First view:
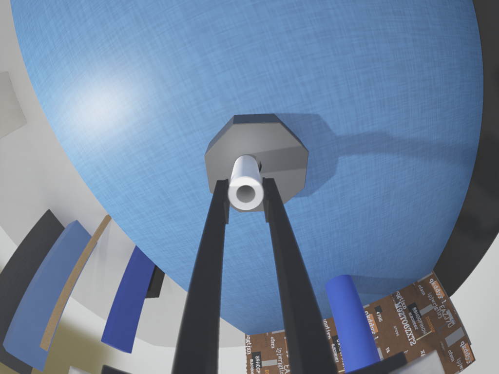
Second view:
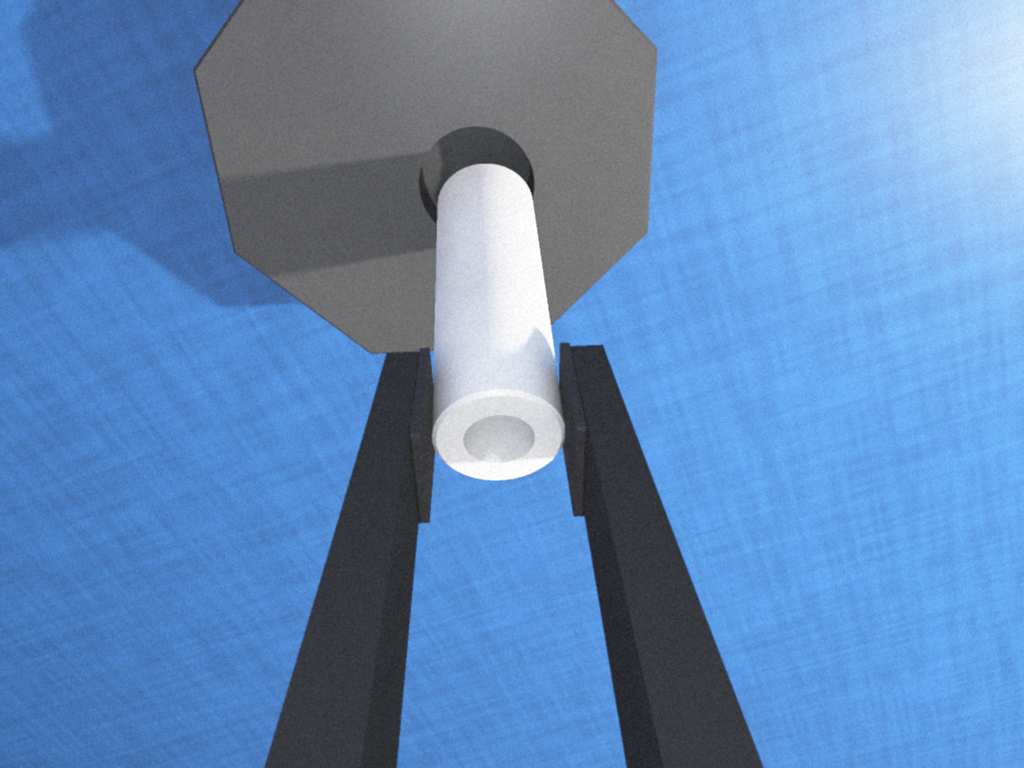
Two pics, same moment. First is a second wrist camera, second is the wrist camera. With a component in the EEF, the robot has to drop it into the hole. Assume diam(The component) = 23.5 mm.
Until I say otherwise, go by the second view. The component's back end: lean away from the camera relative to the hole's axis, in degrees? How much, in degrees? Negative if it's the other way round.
+14.0
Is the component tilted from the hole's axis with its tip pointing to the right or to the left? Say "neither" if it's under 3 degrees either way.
neither
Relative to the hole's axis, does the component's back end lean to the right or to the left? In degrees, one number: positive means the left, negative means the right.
-1.3
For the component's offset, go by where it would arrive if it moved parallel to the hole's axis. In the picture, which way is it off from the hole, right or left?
right
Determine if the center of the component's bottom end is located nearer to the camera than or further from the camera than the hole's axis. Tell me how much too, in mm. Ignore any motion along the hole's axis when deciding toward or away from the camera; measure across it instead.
3.5 mm further
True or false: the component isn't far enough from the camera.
False
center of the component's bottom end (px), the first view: (245, 166)
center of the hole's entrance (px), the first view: (247, 166)
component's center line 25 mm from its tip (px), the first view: (245, 173)
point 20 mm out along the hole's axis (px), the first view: (248, 176)
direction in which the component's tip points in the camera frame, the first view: [-0.02, -0.32, 0.95]
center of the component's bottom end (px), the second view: (485, 207)
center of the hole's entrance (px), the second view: (476, 185)
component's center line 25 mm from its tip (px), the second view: (488, 266)
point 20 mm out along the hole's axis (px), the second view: (476, 209)
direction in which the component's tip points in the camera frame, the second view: [-0.05, -0.69, 0.72]
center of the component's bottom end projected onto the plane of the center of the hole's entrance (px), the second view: (485, 199)
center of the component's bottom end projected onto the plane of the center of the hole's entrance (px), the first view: (245, 163)
